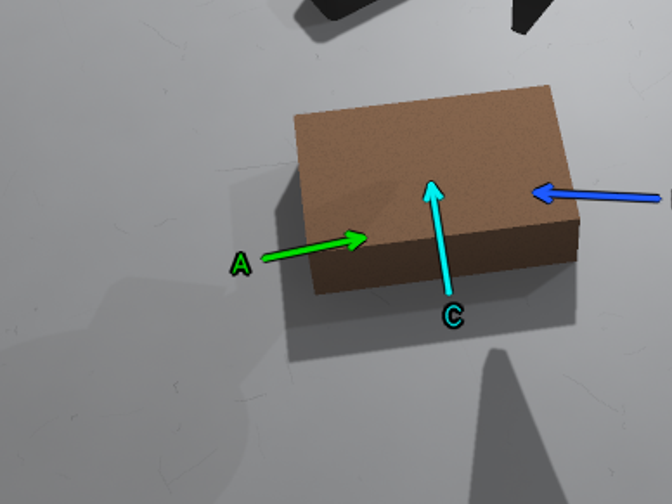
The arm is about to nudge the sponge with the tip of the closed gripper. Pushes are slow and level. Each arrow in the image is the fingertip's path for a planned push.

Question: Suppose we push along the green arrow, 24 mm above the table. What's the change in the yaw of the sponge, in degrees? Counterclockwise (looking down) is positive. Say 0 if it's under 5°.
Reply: 10
